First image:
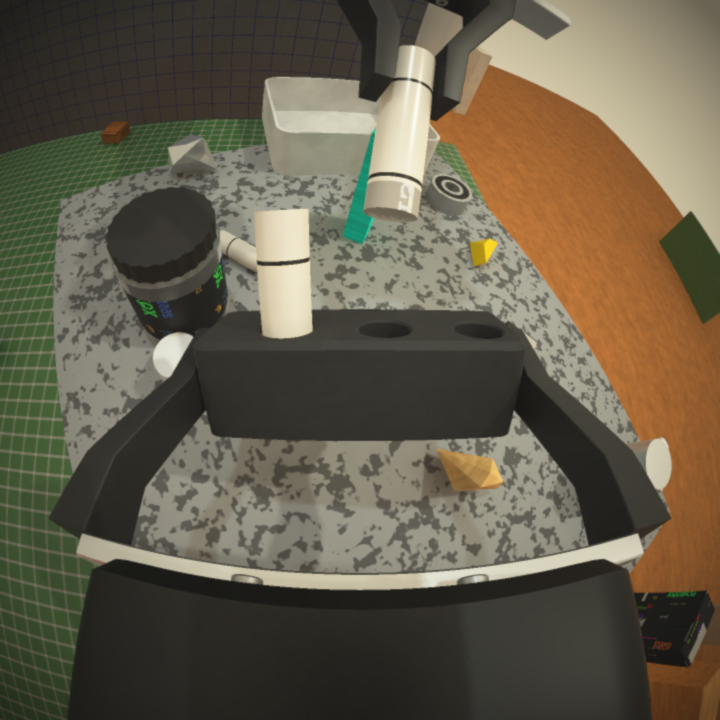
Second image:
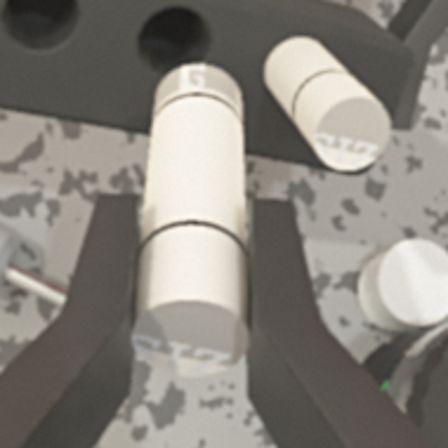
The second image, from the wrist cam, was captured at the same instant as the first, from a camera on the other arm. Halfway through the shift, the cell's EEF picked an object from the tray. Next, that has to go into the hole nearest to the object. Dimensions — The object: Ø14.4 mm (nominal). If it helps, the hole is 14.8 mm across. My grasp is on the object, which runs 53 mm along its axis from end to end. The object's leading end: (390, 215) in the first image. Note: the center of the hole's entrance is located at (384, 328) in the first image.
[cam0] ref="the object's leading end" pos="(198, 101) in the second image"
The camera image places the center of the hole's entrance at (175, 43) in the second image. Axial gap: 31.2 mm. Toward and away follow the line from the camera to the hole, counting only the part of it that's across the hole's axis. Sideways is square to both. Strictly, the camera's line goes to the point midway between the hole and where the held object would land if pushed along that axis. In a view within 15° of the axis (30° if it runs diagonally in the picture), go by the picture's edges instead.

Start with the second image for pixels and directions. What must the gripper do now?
Tilt the object's back end 16° right and 5° toward the camera, pivoting on its tip. Move the object 1.4 mm right. Then push it straight in.

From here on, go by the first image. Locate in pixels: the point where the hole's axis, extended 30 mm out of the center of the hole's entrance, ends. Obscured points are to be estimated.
(386, 219)

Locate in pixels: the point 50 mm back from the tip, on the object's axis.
(410, 66)

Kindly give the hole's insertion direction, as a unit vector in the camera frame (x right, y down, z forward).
[0.00, 0.92, 0.40]

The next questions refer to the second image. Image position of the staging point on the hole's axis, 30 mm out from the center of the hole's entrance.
(204, 95)

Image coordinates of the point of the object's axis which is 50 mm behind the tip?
(190, 322)

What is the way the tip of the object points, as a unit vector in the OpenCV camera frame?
[0.01, -0.69, 0.72]

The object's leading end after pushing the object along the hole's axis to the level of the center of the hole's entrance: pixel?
(169, 45)

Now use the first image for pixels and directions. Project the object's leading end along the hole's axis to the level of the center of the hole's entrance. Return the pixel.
(388, 327)
